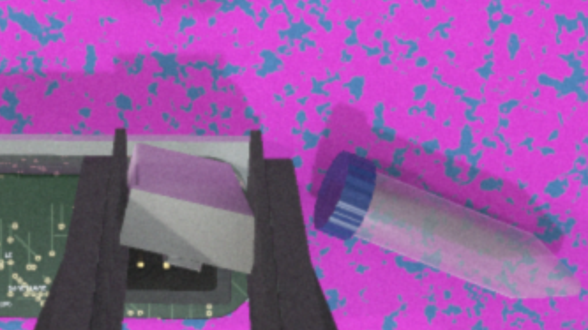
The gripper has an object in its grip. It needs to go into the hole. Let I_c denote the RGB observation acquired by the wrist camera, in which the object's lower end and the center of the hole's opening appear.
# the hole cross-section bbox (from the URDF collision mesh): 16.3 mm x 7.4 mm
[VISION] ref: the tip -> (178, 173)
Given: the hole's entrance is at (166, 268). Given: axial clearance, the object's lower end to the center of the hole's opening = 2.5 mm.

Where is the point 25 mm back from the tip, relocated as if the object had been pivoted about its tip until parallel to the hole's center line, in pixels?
(182, 222)
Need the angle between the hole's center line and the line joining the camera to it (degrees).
20 degrees
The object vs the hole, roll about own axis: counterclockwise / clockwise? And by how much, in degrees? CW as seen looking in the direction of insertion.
Clockwise, 13 degrees
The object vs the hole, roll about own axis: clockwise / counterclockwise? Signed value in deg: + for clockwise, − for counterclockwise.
13
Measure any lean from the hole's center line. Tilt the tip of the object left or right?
Right
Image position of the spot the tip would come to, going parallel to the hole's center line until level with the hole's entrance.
(178, 169)
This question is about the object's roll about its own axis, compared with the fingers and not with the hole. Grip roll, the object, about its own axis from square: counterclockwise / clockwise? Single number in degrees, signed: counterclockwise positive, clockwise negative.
-13
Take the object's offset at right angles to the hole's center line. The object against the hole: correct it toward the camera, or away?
away
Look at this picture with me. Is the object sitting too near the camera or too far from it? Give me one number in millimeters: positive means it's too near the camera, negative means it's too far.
+16.0 mm
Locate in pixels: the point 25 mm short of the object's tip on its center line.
(189, 222)
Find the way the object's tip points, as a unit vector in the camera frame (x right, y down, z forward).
[-0.04, -0.08, 1.00]
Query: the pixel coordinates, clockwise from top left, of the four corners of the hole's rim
(115, 245), (217, 245), (217, 291), (115, 290)
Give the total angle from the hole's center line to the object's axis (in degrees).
2 degrees
